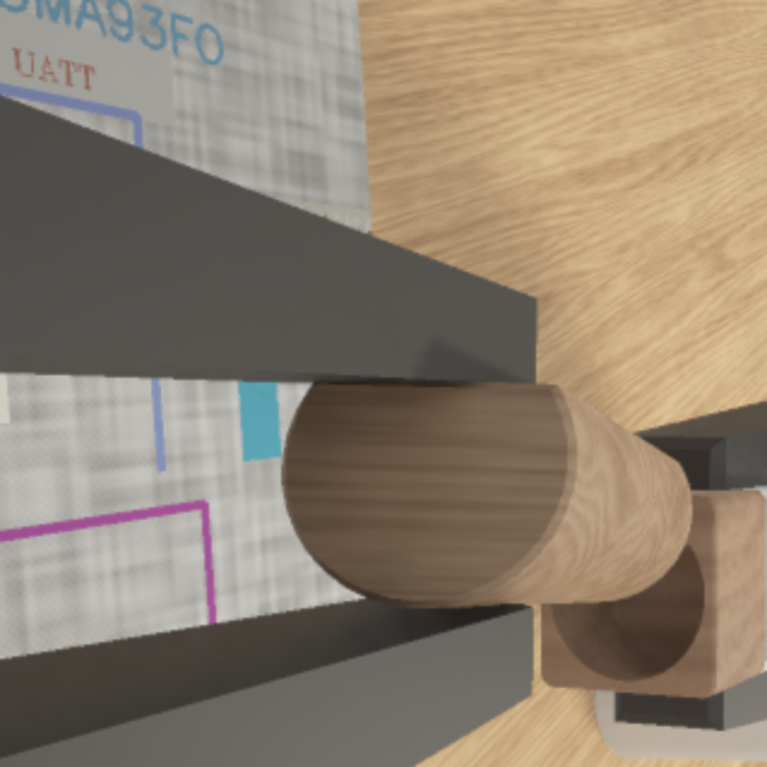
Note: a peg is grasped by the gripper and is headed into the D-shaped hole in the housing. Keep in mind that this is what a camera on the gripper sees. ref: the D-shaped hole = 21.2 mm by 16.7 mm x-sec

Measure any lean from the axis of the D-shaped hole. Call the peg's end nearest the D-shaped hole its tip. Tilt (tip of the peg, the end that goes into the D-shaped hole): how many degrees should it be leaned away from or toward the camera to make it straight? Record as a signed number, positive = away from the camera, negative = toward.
-20°

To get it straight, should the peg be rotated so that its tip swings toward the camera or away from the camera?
Toward the camera

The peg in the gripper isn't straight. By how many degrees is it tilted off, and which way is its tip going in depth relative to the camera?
20°, tip away from the camera

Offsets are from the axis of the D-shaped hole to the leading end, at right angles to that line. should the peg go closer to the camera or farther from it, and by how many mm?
farther from the camera, 3.0 mm

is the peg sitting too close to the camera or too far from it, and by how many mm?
too close to the camera, 3.0 mm

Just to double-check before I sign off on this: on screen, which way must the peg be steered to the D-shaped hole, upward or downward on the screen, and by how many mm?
Downward, 10.0 mm

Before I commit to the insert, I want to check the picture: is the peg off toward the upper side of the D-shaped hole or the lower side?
It's off toward the upper side in the picture.

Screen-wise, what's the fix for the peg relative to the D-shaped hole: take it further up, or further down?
Take it further down on the screen.

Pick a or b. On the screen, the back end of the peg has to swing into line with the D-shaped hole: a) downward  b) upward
a

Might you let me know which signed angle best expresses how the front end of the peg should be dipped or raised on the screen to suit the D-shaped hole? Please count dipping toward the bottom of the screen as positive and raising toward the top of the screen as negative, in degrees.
-4°
